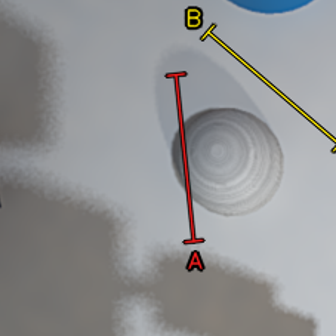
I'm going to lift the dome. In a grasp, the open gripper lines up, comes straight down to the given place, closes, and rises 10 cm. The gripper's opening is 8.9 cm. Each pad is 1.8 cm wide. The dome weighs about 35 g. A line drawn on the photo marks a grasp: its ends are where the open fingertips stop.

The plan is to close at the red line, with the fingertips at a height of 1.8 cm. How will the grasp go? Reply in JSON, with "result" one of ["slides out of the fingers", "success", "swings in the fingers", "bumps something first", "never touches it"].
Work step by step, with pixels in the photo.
Open fingertips: (176, 74) and (193, 241)
Way in: clear.
The fingers overlap it by 0.9 cm from their tips.
They meet a corner or a slope.
That's too steep for friction to hold.
Answer: {"result": "slides out of the fingers"}
